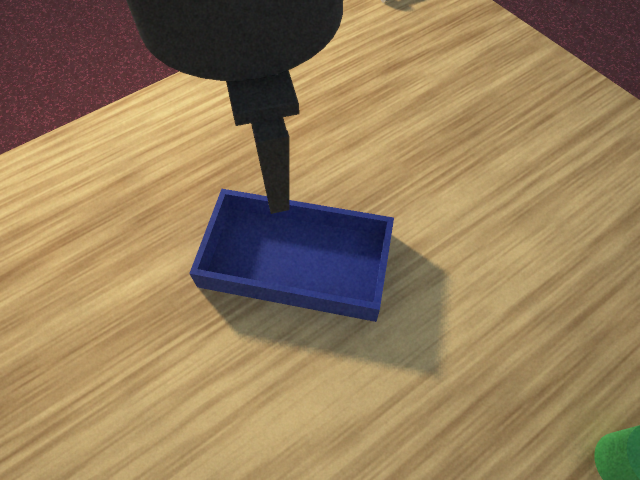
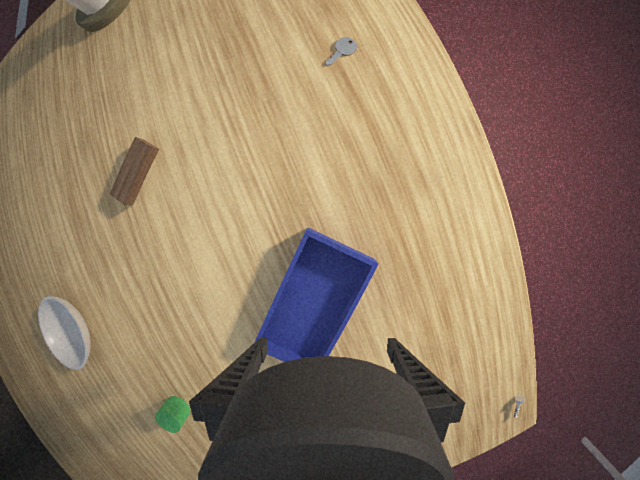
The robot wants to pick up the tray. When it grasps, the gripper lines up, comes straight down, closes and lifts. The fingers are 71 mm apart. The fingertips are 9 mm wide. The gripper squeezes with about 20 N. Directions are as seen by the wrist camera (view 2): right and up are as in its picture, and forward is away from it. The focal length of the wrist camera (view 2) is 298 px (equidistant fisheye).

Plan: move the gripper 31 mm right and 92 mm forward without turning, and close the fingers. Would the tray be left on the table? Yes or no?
No

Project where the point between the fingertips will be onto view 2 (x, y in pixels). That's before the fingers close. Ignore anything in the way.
(360, 309)

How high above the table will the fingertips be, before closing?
10 mm
